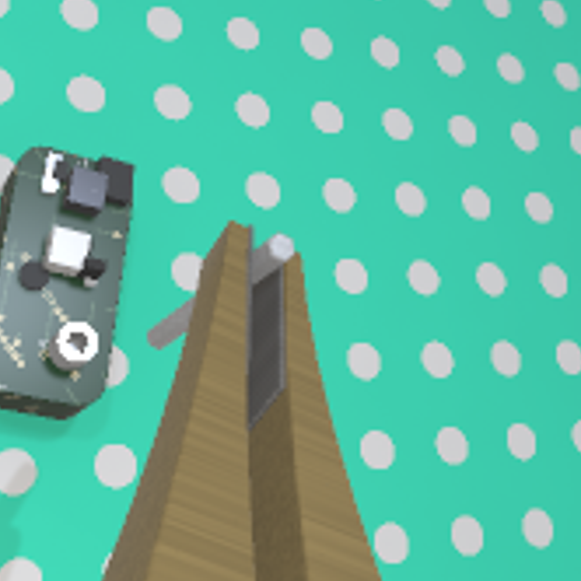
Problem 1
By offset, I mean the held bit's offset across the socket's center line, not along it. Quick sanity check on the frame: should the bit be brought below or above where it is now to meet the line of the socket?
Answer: Above

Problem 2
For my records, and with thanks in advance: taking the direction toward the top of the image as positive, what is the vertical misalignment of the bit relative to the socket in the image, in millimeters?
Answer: -7.3 mm

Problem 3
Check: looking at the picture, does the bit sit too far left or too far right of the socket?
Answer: Too far right
